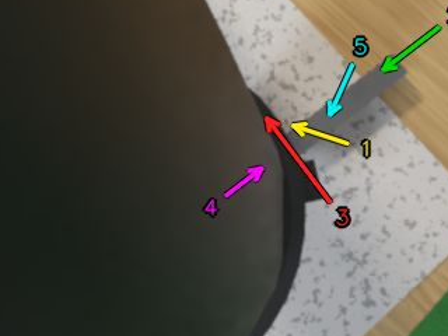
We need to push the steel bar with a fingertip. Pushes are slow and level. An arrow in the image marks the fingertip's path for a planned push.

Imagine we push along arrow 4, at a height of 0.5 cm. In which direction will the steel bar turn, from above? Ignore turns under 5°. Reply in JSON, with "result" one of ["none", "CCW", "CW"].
{"result": "none"}
